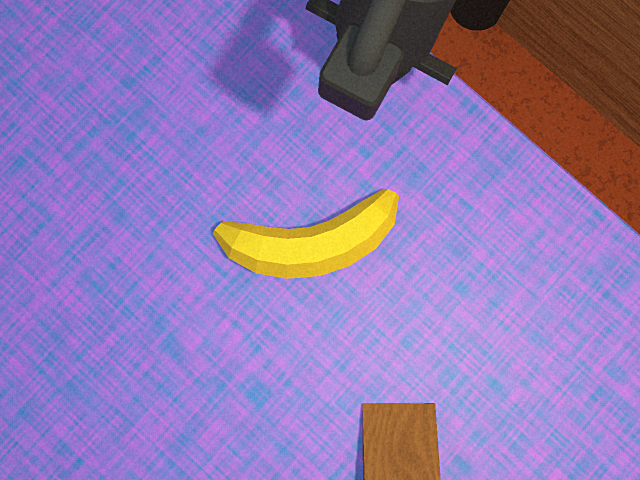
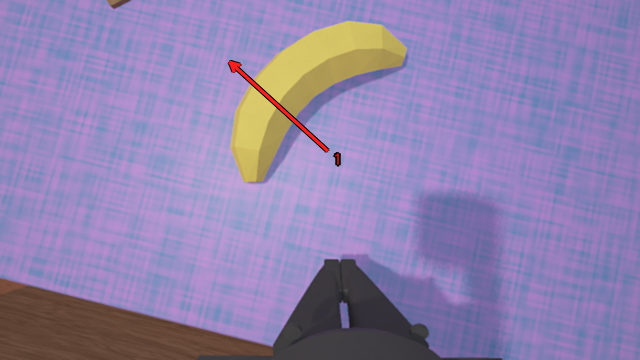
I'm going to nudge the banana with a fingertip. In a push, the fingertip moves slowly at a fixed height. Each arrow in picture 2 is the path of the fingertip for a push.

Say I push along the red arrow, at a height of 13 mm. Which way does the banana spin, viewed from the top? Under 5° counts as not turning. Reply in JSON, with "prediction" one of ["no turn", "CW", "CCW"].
{"prediction": "CW"}

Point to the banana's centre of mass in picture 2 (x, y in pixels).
(304, 84)
